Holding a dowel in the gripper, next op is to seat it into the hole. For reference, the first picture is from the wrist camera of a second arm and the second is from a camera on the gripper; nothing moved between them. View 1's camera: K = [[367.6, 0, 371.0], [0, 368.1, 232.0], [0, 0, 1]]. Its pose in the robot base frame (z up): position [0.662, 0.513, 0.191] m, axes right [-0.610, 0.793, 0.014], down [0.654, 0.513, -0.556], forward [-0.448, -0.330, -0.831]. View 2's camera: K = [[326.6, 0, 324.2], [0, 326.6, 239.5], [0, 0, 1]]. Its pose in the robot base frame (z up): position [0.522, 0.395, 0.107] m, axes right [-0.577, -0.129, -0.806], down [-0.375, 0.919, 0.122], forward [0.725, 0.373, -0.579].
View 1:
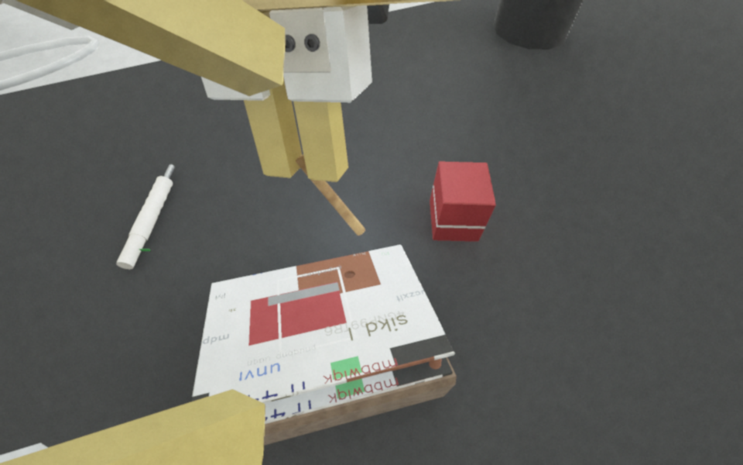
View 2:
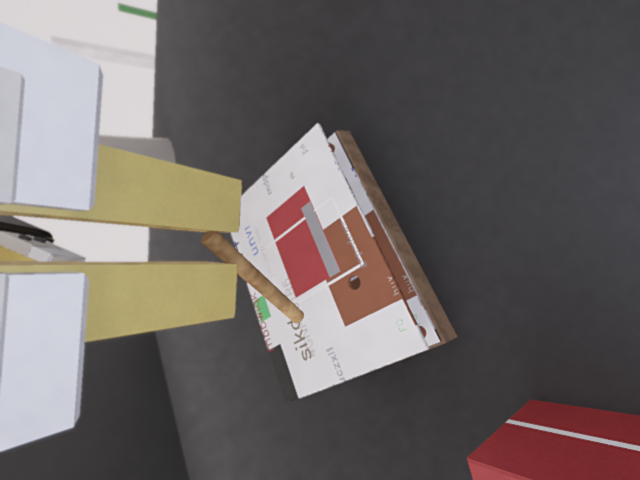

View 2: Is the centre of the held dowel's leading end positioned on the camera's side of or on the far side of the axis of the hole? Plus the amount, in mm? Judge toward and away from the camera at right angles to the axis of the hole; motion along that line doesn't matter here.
far side, 5 mm

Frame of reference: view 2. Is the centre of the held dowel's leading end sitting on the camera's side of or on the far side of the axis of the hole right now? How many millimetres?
far side, 5 mm

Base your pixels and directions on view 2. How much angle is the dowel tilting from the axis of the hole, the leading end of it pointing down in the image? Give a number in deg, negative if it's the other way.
34

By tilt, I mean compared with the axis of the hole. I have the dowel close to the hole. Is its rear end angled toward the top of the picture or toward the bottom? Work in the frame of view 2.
Top

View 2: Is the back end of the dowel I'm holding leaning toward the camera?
Yes.

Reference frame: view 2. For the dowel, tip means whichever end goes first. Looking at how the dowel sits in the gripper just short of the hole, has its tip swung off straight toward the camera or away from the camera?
Its tip has swung 9° away from the camera.

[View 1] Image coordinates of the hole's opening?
(349,274)

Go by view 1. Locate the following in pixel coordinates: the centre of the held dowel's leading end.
(361,232)

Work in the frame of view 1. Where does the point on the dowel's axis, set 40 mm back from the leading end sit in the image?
(301,160)

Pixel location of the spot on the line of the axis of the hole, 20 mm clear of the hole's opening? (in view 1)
(345,242)

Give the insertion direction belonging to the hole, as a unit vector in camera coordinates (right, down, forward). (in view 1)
[0.07, 0.80, 0.59]

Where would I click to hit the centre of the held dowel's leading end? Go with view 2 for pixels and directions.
(298,317)

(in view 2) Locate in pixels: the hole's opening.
(354,282)

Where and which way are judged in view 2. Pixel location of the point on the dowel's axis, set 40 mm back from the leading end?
(212,239)

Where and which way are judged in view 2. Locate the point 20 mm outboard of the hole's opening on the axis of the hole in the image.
(323,285)

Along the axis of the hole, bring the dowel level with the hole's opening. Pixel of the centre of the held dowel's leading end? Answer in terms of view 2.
(348,307)

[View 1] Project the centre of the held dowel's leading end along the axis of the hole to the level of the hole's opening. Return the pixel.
(366,280)

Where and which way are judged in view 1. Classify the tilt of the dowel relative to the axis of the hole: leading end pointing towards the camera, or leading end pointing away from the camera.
towards

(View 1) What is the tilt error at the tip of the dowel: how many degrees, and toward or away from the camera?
16° toward the camera

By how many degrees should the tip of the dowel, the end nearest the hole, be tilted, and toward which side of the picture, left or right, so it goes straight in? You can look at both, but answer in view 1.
31° to the left

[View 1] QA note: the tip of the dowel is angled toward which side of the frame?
Right
